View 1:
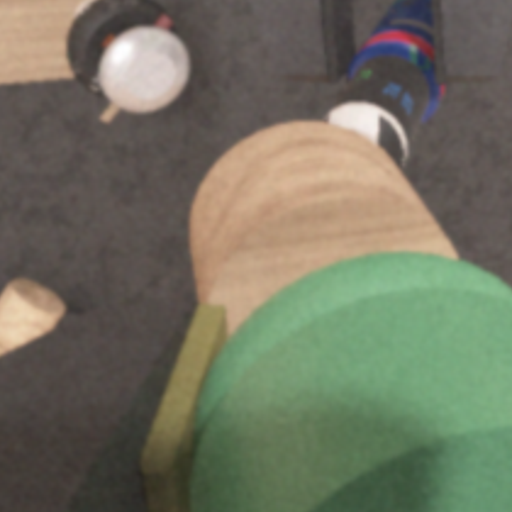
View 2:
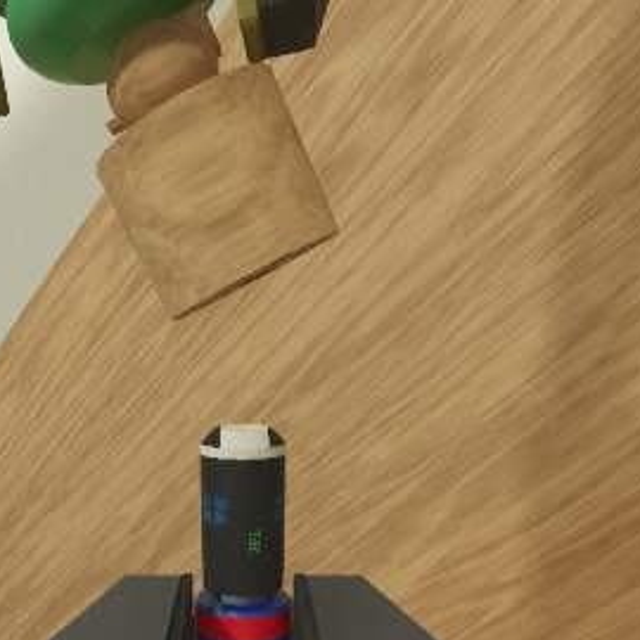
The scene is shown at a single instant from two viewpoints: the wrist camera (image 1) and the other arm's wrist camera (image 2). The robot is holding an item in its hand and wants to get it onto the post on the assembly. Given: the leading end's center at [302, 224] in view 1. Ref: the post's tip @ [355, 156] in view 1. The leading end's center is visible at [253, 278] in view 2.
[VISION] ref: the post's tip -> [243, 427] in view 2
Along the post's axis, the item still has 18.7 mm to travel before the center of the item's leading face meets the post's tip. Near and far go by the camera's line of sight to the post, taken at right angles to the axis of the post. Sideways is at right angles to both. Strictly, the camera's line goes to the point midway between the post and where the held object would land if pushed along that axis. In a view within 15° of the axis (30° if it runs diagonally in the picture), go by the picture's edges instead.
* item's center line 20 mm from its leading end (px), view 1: [342, 322]
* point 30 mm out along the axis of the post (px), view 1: [283, 288]
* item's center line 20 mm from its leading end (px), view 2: [179, 116]
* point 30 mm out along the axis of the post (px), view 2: [243, 179]
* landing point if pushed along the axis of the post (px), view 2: [253, 428]
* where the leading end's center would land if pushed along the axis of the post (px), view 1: [344, 151]
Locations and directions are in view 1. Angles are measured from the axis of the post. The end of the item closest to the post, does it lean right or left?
It leans left.
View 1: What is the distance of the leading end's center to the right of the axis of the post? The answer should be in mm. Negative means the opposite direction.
-1.6
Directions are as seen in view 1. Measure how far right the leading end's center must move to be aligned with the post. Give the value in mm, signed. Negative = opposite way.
+1.6
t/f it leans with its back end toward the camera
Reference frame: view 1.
true
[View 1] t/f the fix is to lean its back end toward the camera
false
